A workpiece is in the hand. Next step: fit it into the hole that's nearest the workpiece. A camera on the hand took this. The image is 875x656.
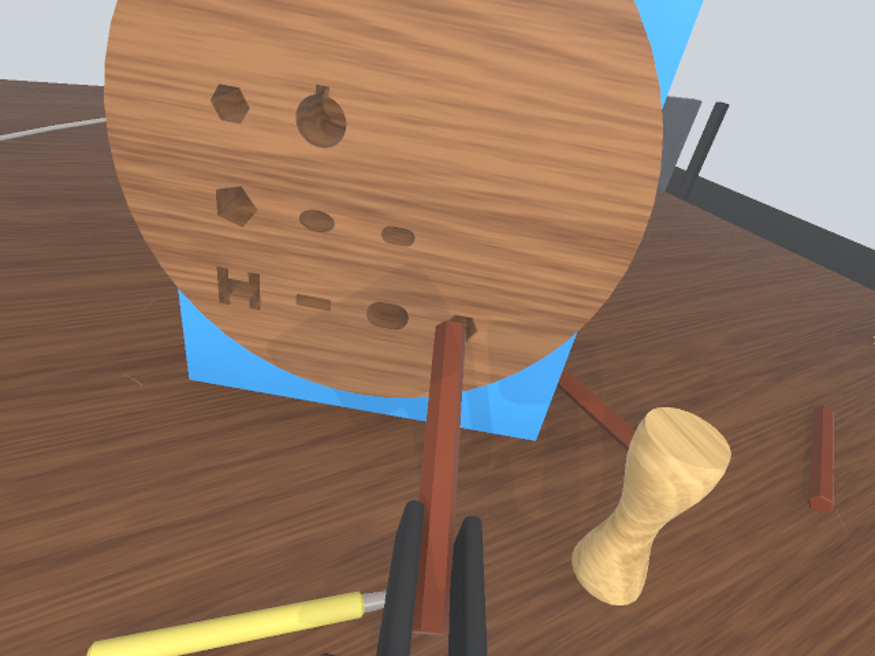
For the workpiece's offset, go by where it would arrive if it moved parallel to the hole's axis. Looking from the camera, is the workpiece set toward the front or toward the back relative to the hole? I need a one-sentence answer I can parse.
It is set toward the front.
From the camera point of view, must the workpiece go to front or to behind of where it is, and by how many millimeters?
To behind, 5 mm
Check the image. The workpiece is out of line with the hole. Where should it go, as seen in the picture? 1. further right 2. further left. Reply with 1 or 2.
1
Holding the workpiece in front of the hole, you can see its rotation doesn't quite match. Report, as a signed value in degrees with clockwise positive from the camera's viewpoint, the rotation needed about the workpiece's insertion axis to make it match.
-6 degrees
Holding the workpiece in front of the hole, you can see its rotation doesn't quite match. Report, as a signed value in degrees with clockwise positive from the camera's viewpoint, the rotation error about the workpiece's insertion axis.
+6 degrees
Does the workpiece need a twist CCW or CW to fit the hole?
It needs a 6° twist CCW.
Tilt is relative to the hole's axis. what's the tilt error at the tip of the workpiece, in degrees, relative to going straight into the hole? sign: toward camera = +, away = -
+23°
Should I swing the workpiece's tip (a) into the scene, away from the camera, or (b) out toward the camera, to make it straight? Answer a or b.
a
